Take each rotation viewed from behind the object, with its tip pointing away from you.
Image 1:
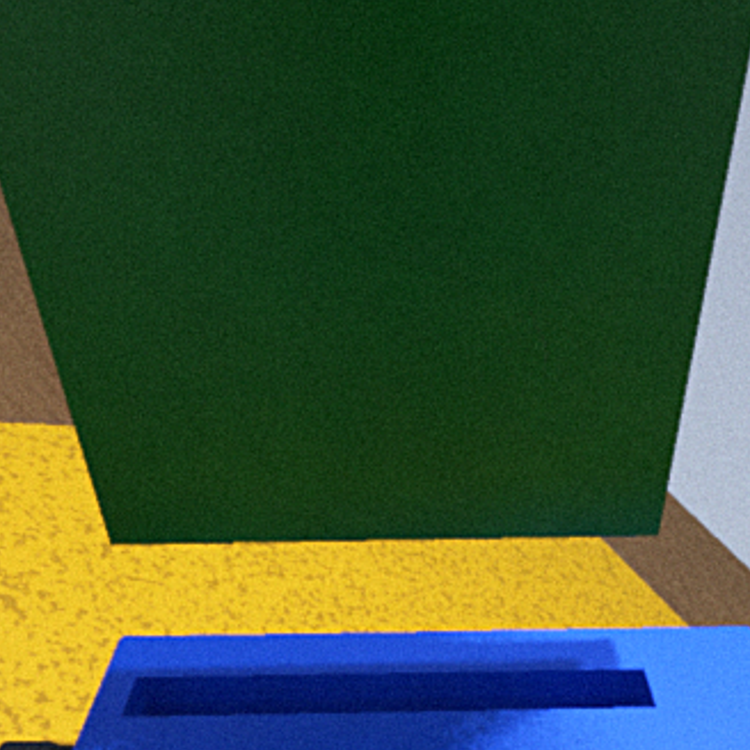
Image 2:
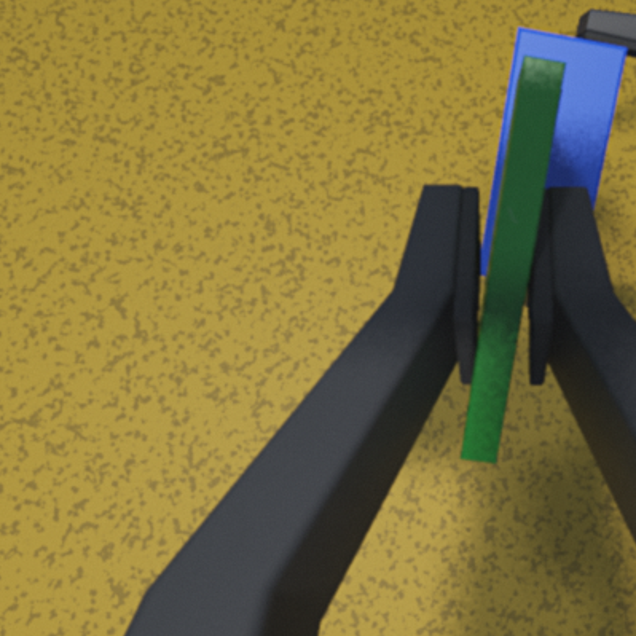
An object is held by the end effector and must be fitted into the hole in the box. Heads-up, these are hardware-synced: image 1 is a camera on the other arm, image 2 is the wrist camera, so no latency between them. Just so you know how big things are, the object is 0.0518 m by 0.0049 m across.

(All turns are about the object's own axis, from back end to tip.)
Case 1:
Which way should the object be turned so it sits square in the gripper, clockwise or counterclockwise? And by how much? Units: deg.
8° counterclockwise

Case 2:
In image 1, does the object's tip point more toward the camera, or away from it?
away
